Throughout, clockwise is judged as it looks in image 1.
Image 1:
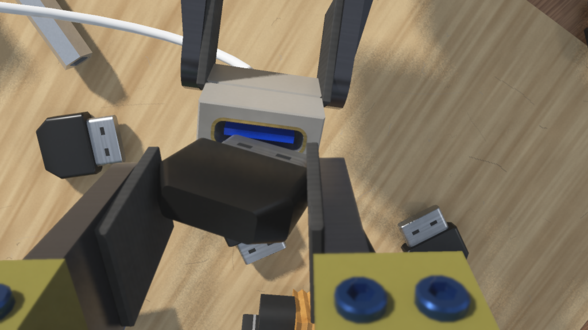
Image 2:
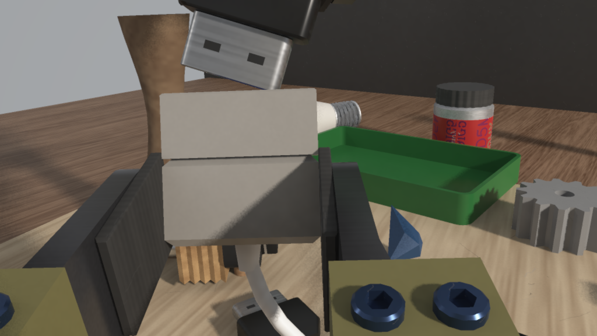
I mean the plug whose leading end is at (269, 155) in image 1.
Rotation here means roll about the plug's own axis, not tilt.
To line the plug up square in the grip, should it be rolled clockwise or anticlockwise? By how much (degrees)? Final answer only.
anticlockwise, 12.8 degrees
